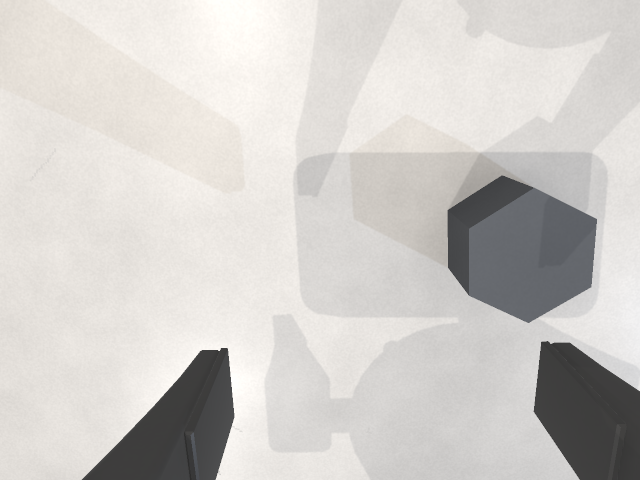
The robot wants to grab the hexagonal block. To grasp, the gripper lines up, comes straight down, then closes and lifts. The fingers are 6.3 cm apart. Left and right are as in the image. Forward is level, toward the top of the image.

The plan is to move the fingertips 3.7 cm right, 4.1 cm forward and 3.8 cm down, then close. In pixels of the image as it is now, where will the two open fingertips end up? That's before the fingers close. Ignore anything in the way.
(394, 164) and (638, 157)

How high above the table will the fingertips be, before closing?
1.3 cm

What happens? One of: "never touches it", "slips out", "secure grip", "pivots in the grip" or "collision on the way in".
slips out

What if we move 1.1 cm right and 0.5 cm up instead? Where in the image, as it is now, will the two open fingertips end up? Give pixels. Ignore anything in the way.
(282, 398) and (607, 392)

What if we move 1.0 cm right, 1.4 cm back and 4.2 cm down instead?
(294, 343) and (503, 339)

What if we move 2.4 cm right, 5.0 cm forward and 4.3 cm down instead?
(344, 126) and (582, 119)

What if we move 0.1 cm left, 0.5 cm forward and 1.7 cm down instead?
(238, 325) and (501, 319)

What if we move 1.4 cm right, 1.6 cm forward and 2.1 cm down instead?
(303, 277) and (566, 271)

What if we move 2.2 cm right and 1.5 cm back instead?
(338, 445) and (633, 440)

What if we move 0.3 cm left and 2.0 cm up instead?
(191, 450) and (572, 444)
